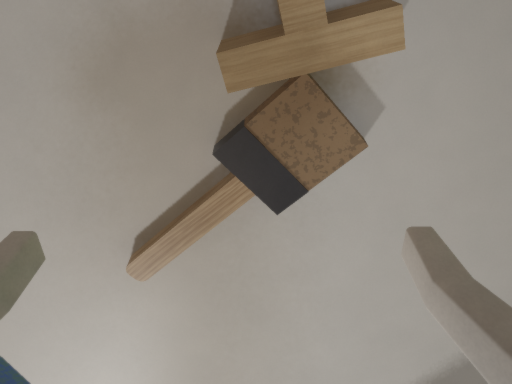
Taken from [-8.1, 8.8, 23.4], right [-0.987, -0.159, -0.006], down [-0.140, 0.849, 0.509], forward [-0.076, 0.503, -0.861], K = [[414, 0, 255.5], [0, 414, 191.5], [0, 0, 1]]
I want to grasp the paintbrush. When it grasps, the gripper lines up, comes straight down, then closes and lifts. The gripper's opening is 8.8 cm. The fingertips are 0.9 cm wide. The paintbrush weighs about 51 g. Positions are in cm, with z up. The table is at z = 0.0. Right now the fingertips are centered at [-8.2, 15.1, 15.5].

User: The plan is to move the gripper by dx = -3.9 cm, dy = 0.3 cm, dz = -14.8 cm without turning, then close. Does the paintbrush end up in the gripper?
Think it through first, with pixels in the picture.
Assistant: Open fingertips: [232, 96] and [389, 94]
Their height above the table: 0.7 cm
Way in: clear.
The fingers overlap it by 0.5 cm from their tips.
They only catch its edge, so the first finger pushes it aside.
Answer: No
